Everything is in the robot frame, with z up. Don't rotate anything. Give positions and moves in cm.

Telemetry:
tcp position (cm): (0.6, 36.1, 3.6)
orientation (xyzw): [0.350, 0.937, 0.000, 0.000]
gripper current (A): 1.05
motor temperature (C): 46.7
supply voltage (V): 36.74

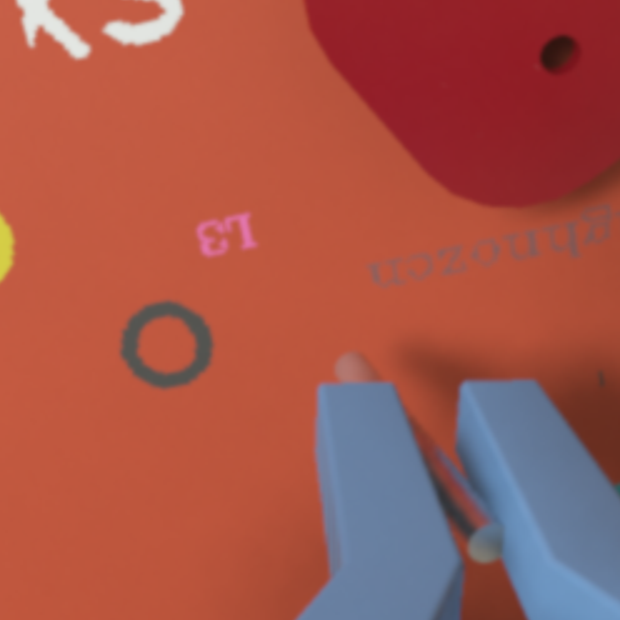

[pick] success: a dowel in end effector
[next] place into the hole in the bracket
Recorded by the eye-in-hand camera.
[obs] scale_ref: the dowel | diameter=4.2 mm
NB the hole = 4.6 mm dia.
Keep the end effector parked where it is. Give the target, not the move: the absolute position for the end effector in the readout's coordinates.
(0.6, 36.1, 3.6)
